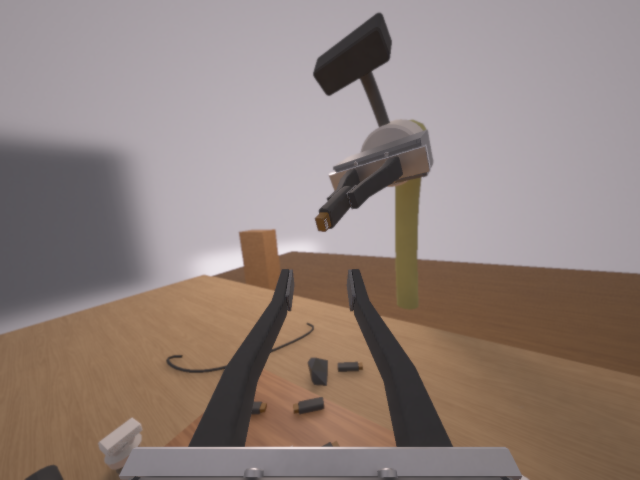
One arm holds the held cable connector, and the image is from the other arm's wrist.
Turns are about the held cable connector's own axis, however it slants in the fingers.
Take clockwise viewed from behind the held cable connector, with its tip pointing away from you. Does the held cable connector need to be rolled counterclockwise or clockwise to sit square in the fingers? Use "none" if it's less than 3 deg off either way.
clockwise
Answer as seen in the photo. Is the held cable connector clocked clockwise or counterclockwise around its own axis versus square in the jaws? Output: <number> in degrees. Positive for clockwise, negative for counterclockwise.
12
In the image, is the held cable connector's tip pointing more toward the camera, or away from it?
toward
